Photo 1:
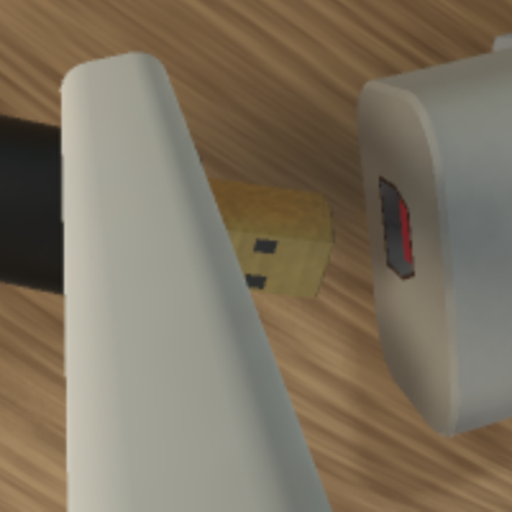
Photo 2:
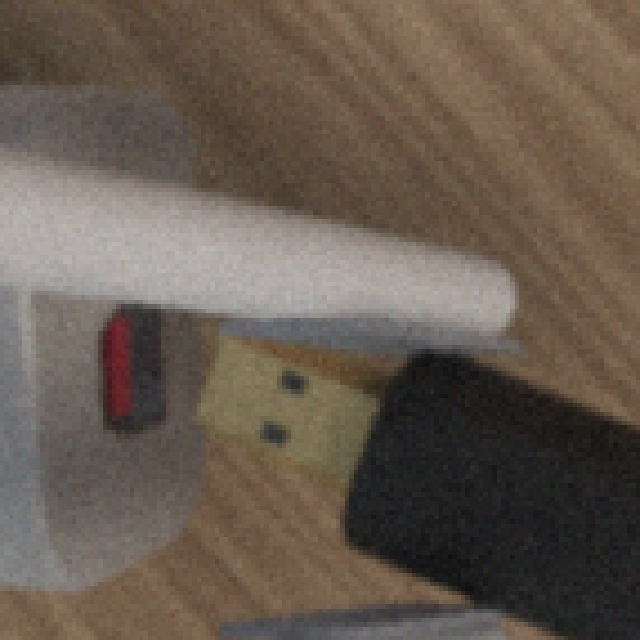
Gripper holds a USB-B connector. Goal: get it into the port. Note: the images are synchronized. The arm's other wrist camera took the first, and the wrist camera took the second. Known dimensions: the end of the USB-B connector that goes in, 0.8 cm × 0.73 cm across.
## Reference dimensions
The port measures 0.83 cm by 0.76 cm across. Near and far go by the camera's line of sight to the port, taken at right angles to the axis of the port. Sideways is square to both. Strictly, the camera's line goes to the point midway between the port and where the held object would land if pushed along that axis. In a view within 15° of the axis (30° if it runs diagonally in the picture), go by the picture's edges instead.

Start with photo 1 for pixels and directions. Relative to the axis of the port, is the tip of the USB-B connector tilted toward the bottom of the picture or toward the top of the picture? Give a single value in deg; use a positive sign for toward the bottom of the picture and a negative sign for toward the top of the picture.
+18.0
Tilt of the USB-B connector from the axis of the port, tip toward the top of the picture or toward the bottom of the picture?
Down
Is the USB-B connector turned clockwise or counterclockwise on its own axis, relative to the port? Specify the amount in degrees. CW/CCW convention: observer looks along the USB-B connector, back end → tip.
13.8 degrees clockwise
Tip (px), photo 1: (319, 251)
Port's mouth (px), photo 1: (396, 231)
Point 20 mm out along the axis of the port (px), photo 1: (172, 274)
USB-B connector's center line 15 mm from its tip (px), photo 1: (150, 227)
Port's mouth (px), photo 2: (131, 367)
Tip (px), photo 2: (225, 376)
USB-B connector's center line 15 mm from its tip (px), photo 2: (431, 462)
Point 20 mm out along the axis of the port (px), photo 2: (411, 386)
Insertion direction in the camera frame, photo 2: [-0.96, -0.07, 0.28]
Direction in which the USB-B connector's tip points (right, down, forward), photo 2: [-0.91, -0.38, 0.17]
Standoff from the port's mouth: 7.2 mm
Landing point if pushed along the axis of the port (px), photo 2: (126, 369)
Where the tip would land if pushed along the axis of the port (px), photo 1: (399, 233)
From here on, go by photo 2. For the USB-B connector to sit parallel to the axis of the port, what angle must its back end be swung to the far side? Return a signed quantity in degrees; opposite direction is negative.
-5.4
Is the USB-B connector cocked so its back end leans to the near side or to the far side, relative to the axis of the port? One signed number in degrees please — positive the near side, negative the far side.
-5.4
